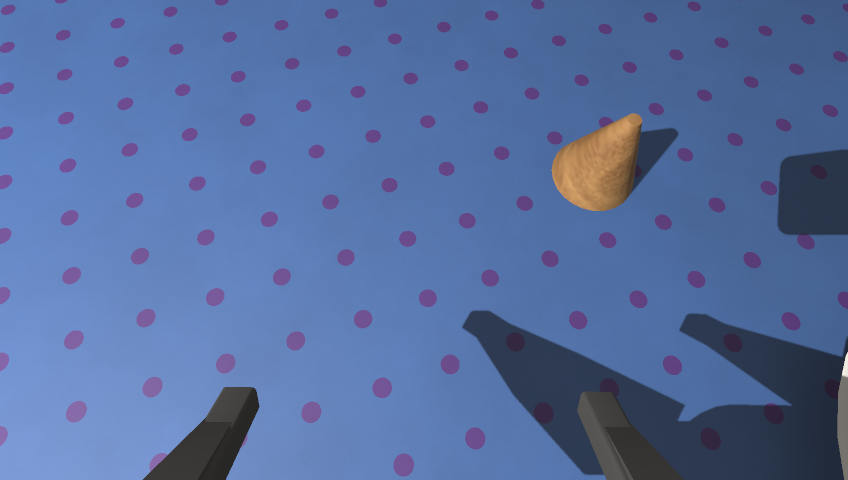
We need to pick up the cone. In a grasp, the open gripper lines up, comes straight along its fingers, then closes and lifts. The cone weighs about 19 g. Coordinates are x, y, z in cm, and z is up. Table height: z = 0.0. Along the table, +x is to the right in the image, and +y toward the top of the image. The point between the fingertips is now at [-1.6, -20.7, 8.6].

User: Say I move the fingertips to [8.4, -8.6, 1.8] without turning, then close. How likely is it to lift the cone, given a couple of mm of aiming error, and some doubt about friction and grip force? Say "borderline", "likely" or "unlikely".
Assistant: likely

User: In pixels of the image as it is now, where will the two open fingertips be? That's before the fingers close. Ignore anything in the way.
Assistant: [528, 151] and [691, 154]

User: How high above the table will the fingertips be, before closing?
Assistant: 1.8 cm

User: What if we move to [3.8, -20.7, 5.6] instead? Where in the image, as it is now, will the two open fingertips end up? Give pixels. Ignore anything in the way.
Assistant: [453, 397] and [708, 400]

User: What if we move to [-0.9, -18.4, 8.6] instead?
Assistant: [294, 309] and [591, 314]
